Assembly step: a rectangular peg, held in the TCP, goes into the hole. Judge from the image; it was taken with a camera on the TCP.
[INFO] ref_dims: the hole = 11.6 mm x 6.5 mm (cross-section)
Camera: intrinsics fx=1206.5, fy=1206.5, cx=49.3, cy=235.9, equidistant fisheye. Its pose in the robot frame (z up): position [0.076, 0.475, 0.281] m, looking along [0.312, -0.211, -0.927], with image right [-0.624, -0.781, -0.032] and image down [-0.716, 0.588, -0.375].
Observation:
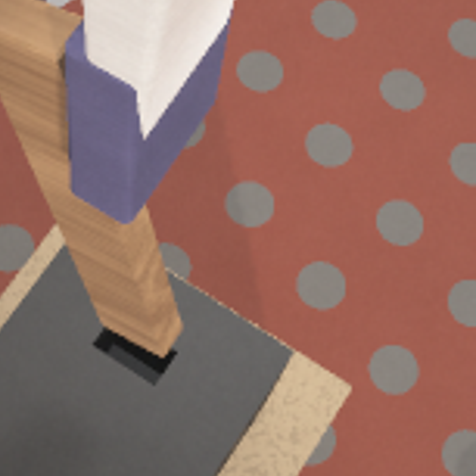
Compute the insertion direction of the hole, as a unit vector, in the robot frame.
[0.00, 0.00, -1.00]
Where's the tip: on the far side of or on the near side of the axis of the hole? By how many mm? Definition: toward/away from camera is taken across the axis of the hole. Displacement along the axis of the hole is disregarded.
near side, 1.9 mm
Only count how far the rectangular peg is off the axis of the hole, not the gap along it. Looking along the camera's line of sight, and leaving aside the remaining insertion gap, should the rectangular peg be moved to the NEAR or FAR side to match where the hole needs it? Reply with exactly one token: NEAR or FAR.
FAR
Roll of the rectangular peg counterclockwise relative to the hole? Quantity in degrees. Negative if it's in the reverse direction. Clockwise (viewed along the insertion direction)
1.4
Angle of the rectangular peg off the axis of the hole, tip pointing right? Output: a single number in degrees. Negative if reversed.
11.2
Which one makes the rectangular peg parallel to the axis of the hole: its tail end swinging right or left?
right
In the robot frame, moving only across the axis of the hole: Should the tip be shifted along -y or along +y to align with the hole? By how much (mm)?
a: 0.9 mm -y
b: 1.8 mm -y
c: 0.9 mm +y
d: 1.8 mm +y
a
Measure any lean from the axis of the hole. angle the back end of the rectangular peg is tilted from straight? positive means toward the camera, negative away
-4.2°
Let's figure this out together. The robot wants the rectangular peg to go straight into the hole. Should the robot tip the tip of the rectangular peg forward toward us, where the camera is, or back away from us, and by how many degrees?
Back away from us, 4.2 degrees.
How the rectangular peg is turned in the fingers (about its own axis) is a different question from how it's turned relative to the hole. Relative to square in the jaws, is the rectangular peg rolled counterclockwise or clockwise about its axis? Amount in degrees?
counterclockwise, 0.1 degrees
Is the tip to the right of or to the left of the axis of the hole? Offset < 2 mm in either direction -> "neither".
neither
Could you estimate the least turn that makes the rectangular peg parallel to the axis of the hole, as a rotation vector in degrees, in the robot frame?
[5, -11, 0]
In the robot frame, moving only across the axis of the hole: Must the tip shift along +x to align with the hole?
yes
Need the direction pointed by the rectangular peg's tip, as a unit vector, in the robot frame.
[-0.19, -0.08, -0.98]
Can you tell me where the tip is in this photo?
(142, 327)
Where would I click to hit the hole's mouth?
(134, 348)
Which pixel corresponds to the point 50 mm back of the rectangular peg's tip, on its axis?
(71, 138)
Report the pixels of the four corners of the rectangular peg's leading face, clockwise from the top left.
(122, 297), (183, 329), (163, 359), (102, 326)
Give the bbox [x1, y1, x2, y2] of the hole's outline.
[91, 312, 178, 386]
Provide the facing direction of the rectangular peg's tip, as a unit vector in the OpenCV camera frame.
[0.21, 0.46, 0.86]
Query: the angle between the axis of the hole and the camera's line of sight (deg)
16.8 degrees
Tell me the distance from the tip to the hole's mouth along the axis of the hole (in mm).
16.8 mm
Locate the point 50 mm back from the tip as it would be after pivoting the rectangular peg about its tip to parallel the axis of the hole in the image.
(162, 176)
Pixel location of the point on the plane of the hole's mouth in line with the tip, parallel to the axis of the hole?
(138, 361)
